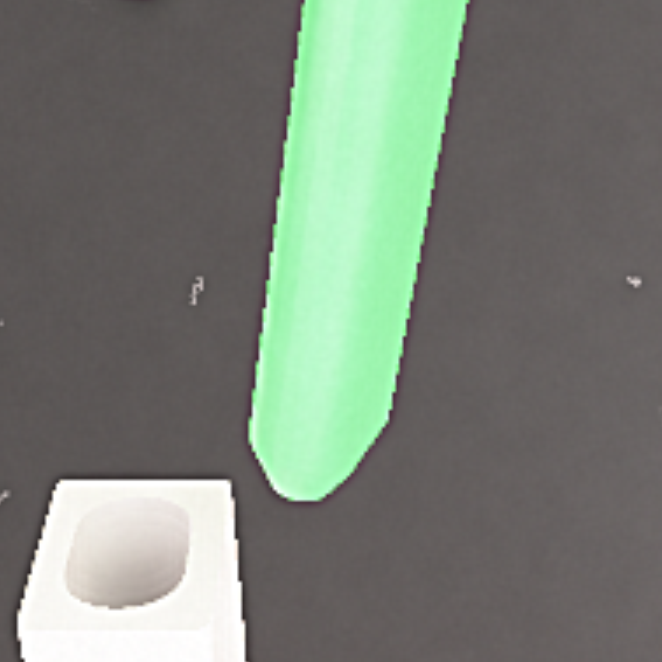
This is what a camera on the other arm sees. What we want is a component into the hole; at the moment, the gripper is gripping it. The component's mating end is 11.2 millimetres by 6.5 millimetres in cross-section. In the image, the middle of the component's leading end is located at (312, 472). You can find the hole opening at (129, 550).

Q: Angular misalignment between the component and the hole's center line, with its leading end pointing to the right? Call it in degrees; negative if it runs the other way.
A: -9

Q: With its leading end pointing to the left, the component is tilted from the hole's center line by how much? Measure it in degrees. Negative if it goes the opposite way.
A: 9

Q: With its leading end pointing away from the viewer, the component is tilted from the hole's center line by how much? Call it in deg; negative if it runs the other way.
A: 5

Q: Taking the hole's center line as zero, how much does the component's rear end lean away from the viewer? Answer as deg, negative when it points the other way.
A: -5

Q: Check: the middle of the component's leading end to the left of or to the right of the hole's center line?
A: right

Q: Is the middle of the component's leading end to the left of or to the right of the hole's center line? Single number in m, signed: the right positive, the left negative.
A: 0.012

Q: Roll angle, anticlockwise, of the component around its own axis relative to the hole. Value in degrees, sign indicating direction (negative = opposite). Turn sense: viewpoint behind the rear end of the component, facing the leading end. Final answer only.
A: -29

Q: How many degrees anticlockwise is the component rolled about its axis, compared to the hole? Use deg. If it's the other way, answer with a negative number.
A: -29
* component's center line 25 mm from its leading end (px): (368, 122)
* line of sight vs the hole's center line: 54°
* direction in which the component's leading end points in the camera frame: [-0.17, 0.73, 0.66]
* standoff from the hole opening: 0.006 m
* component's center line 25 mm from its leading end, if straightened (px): (294, 105)
